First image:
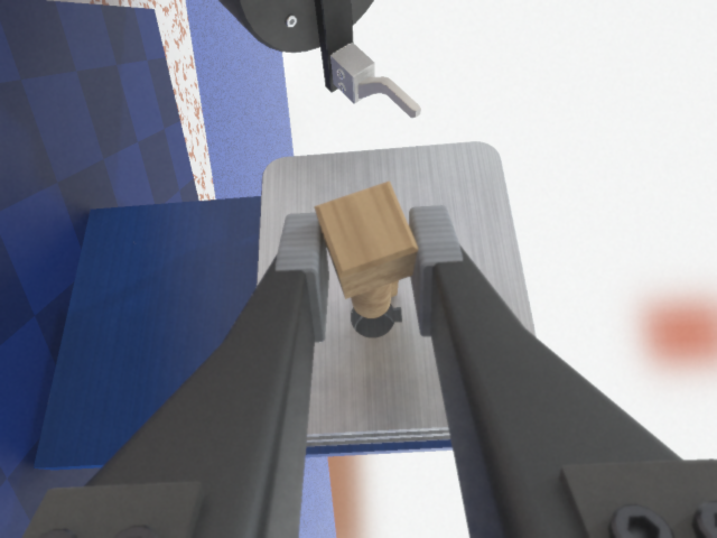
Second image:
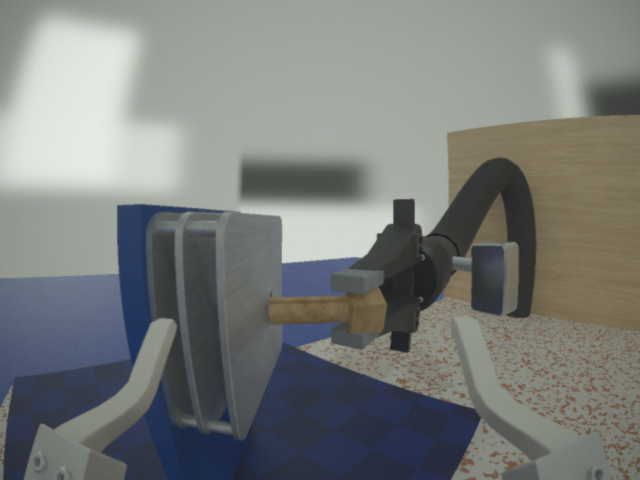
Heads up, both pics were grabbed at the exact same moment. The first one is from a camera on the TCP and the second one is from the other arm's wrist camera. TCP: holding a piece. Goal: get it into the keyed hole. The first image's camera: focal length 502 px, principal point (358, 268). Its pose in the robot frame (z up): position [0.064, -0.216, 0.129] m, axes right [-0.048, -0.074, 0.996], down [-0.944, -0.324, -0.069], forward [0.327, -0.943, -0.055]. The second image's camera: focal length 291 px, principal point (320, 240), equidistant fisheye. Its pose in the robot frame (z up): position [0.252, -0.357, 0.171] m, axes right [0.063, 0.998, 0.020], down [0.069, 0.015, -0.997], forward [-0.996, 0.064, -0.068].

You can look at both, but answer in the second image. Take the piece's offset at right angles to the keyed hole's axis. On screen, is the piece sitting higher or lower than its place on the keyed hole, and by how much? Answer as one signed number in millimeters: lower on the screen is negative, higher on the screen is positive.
-2.0 mm
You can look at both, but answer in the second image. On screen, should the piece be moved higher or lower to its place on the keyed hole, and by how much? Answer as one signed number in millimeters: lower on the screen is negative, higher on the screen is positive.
+2.0 mm
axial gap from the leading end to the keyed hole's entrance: 0.9 mm
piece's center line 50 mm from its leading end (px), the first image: (366, 240)
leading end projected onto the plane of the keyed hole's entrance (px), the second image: (268, 312)
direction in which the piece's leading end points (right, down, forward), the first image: [0.04, 0.32, 0.95]
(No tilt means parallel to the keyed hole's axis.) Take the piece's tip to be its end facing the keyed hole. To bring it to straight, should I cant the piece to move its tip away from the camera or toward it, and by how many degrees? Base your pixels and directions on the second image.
Tip away from the camera, 5°
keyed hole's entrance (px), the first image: (372, 316)
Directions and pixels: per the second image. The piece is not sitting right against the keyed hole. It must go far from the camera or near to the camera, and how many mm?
Far from the camera, by 5.2 mm.
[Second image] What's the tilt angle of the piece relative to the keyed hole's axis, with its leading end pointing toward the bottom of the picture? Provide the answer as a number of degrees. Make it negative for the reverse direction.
4
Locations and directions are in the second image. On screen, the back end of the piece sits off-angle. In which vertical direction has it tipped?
Up
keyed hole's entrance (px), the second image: (271, 308)
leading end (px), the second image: (270, 312)
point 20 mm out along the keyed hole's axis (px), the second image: (308, 310)
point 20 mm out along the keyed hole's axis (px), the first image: (369, 292)
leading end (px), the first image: (371, 299)
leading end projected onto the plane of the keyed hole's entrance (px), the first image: (371, 300)
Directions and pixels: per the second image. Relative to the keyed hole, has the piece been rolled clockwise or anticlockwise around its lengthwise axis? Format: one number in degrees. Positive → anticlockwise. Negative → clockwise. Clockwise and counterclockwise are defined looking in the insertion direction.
17
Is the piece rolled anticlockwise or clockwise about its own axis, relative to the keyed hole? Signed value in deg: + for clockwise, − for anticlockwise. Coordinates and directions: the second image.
-17
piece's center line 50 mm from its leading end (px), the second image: (366, 309)
